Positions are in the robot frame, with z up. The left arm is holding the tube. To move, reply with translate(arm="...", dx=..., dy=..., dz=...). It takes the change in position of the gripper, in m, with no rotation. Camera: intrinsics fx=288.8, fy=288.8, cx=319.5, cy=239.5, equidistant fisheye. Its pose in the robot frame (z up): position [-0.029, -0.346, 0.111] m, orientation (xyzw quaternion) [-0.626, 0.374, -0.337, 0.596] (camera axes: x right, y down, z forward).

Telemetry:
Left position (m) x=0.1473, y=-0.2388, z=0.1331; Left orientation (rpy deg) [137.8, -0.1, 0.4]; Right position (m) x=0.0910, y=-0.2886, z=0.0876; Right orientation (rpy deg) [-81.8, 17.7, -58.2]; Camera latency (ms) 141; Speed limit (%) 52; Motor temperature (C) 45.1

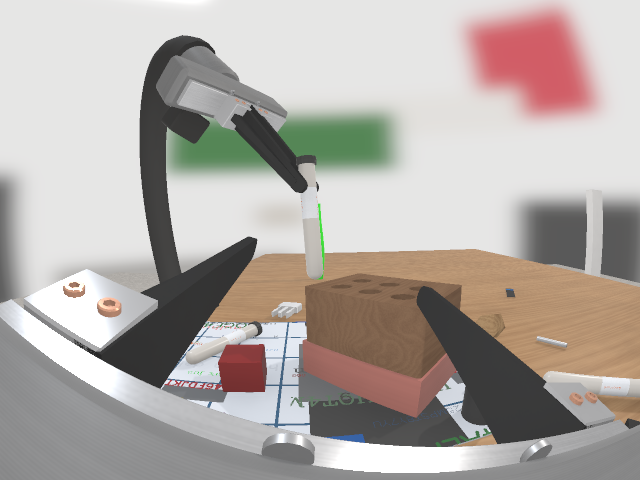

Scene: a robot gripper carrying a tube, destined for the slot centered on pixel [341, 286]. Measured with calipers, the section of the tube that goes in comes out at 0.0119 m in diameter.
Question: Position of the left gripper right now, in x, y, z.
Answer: x=0.1473, y=-0.2388, z=0.1331
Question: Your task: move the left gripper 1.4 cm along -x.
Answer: translate(arm="left", dx=-0.0140, dy=0.0000, dz=0.0000)
